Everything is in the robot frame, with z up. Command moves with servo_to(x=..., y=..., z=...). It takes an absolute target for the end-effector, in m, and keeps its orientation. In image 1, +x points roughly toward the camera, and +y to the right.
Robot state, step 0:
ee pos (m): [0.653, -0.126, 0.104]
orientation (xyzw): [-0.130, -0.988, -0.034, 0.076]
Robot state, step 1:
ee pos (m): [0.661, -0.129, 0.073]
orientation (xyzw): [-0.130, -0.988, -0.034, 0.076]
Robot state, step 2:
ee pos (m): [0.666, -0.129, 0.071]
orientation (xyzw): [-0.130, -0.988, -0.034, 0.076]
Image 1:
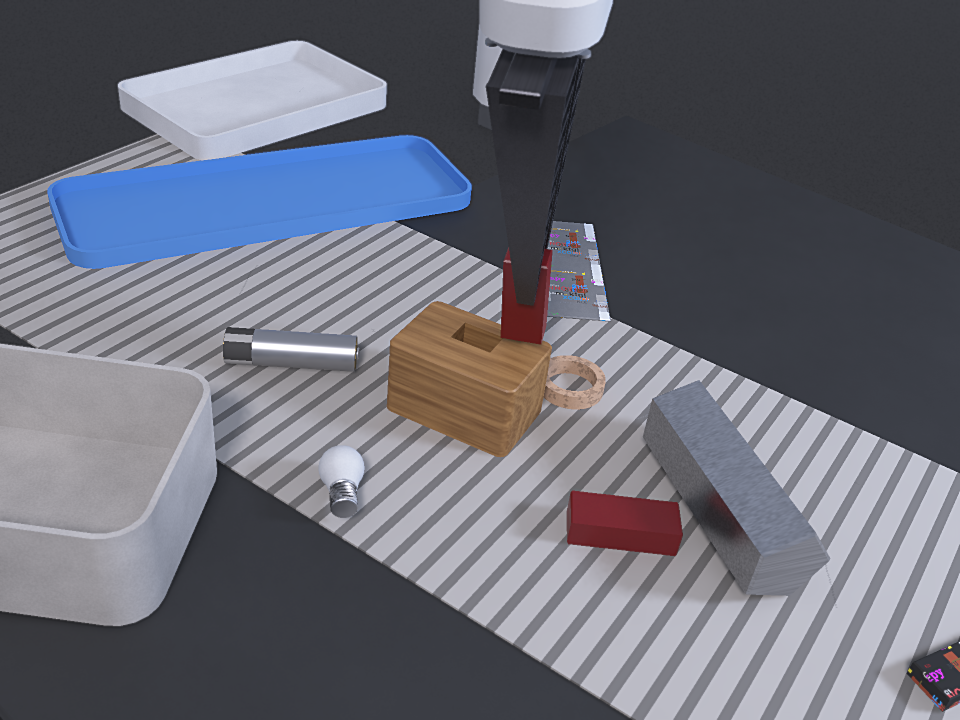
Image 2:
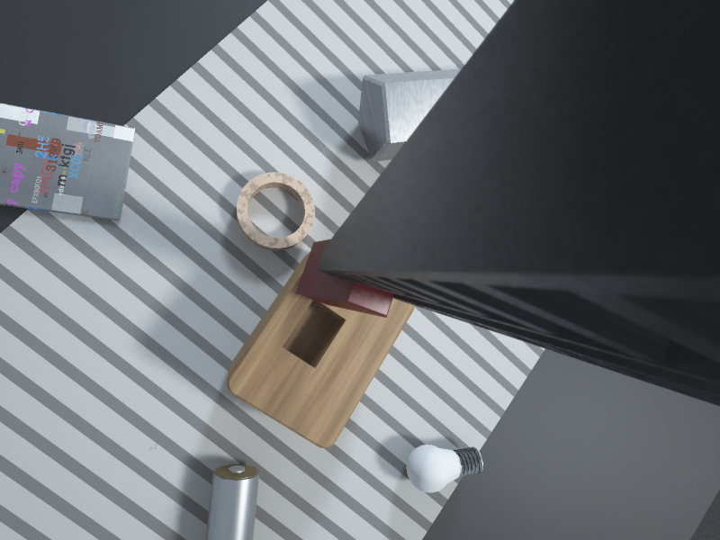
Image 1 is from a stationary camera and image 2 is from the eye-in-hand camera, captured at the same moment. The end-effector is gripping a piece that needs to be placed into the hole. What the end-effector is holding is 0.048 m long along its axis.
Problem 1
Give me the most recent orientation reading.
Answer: [-0.130, -0.988, -0.034, 0.076]
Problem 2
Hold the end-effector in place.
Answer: servo_to(x=0.666, y=-0.129, z=0.071)
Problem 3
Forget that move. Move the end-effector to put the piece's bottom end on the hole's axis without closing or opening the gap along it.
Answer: servo_to(x=0.666, y=-0.151, z=0.071)
